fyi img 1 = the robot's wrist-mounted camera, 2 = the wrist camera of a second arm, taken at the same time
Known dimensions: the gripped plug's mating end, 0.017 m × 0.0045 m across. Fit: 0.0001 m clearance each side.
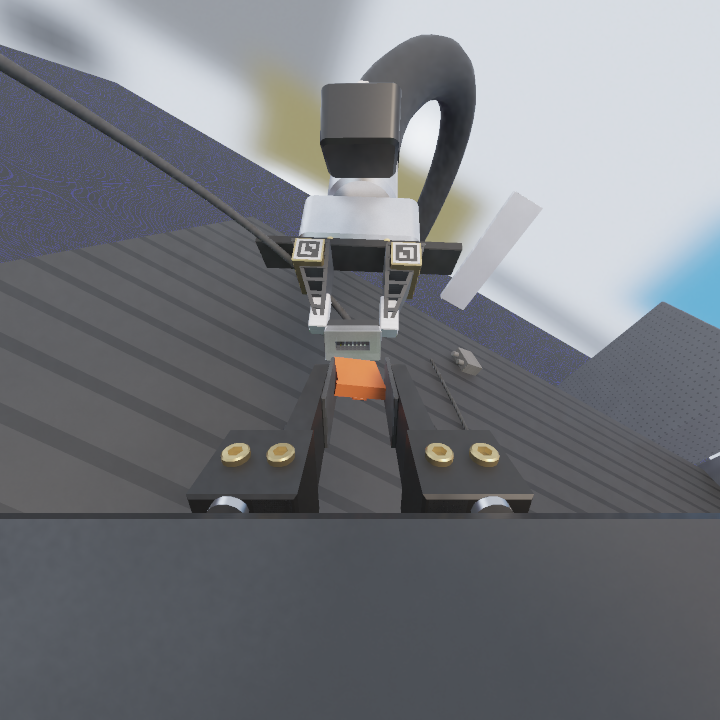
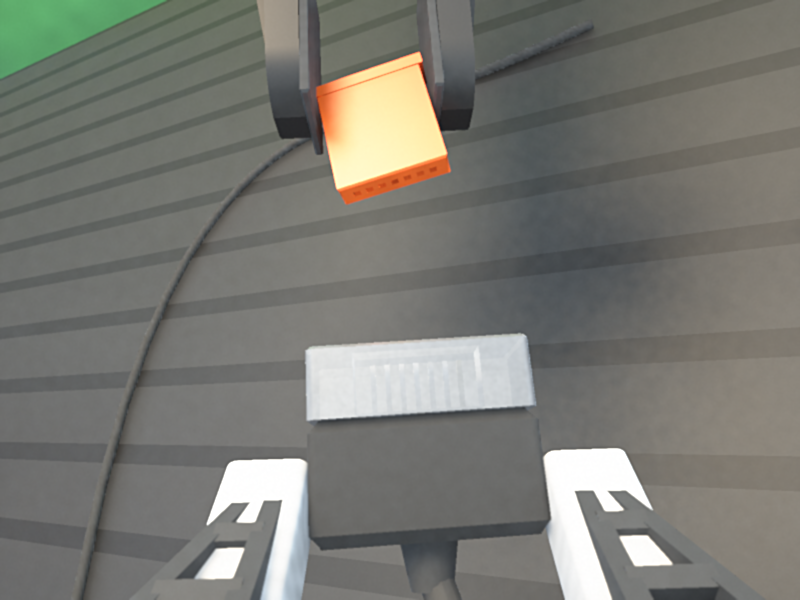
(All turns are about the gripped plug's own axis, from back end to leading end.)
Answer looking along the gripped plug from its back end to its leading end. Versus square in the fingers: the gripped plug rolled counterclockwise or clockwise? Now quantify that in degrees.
12° clockwise

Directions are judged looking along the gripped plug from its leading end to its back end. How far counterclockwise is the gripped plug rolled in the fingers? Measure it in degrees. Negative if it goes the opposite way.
12

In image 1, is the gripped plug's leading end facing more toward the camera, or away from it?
away

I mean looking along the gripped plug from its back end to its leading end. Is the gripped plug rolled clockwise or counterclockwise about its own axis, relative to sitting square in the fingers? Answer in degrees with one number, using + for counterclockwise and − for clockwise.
-12
